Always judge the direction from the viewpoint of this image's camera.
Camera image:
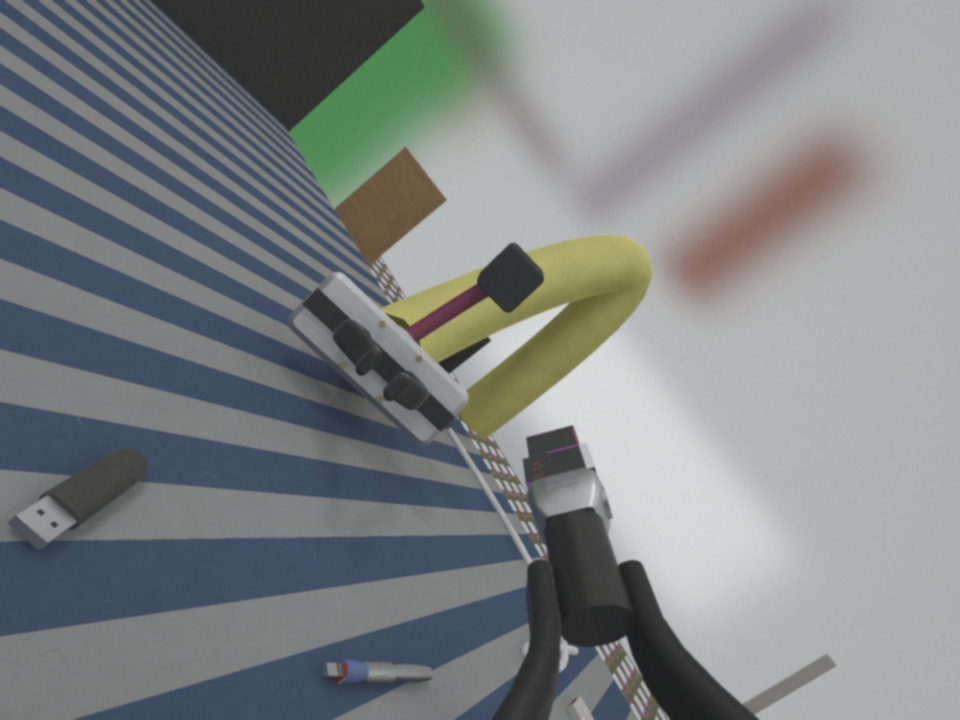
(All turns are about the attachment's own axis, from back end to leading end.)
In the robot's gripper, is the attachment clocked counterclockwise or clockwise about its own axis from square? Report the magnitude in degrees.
Counterclockwise, 17°
